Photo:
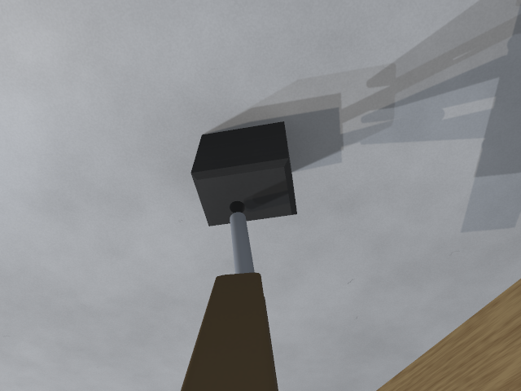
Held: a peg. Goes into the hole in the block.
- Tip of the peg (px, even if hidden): (237, 217)
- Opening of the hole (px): (237, 207)
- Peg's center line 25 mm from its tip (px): (244, 265)
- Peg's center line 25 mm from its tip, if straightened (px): (233, 270)
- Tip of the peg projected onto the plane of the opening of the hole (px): (238, 208)
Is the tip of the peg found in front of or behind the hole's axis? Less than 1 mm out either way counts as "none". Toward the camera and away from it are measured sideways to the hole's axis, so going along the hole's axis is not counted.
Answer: none
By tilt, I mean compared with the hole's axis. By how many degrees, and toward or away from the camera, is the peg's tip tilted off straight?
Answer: 5 degrees, away from the camera.
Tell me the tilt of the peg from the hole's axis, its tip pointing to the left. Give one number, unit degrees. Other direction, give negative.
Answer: 7
